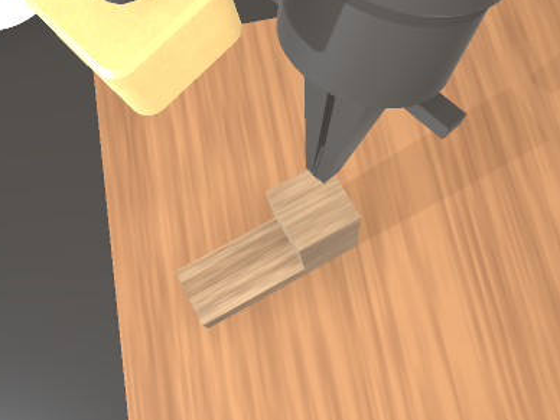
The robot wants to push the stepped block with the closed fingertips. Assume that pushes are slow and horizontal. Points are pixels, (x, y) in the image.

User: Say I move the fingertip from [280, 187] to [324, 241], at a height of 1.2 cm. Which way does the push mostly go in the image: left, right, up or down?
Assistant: down

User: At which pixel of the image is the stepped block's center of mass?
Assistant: [290, 238]

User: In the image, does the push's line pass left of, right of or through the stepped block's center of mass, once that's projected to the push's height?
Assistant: Right of it

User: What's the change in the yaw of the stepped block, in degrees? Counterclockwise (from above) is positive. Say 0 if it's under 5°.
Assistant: -36
